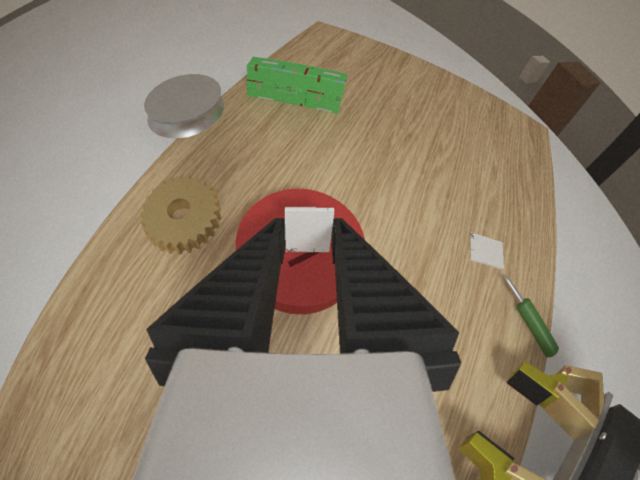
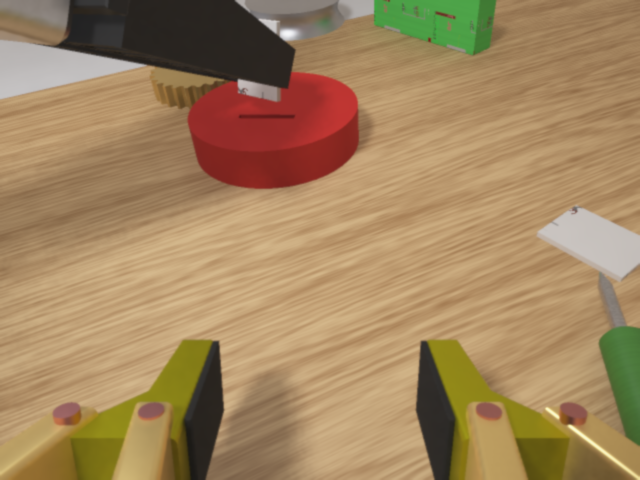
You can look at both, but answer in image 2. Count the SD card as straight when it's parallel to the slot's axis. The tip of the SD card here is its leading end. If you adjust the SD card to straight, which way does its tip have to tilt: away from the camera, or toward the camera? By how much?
Away from the camera, 12 degrees

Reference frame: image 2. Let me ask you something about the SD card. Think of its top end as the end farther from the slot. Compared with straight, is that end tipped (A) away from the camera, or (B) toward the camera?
A

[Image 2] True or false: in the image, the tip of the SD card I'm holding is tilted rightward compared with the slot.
False

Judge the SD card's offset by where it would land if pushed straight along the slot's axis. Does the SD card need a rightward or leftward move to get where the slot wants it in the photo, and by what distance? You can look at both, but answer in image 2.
Rightward, 2.2 mm
